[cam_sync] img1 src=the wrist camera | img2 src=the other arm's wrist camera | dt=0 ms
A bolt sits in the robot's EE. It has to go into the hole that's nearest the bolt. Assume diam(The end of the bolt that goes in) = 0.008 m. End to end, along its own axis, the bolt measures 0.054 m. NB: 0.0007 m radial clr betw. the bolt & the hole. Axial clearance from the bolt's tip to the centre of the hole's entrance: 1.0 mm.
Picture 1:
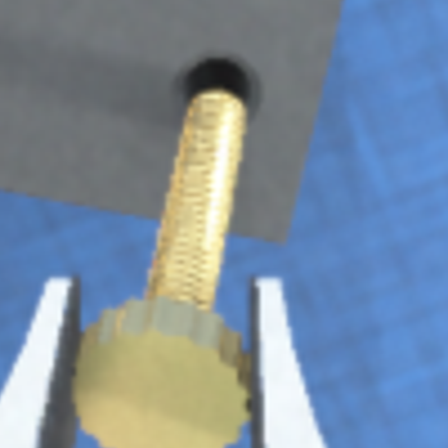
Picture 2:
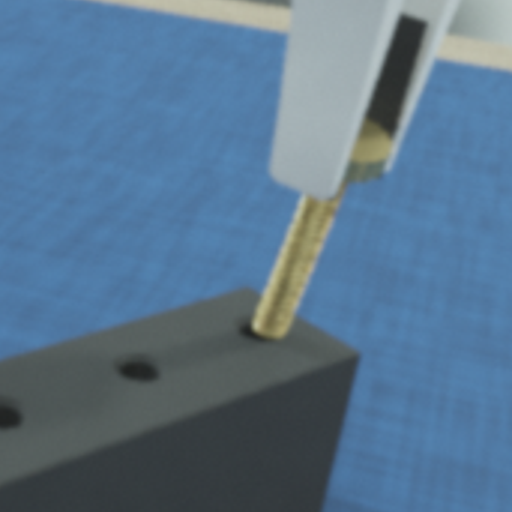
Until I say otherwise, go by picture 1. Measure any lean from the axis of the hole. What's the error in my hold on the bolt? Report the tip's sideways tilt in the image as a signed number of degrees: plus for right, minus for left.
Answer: 6°
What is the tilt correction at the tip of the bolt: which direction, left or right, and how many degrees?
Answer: Left, 6°
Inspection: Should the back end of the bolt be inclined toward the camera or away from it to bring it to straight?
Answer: The back end should be inclined 13° toward the camera.
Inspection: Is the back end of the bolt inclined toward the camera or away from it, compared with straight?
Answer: The back end is inclined 13° away from the camera.
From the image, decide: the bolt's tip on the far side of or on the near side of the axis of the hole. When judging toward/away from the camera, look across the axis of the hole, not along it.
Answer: far side
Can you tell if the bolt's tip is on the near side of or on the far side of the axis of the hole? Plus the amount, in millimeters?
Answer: 3 mm to the far side
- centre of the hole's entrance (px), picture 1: [216, 94]
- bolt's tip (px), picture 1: [217, 114]
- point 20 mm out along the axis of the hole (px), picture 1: [216, 147]
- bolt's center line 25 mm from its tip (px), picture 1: [194, 227]
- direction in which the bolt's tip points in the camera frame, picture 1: [0.11, -0.48, 0.87]
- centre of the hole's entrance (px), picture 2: [258, 328]
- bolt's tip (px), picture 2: [269, 328]
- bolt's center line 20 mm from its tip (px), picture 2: [295, 263]
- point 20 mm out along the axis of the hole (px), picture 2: [273, 252]
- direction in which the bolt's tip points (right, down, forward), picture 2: [-0.18, 0.69, 0.71]
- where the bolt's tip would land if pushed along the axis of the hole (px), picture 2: [268, 332]
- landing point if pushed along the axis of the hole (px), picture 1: [217, 112]
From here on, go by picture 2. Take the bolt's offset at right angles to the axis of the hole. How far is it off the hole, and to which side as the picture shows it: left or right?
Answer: 2 mm to the right
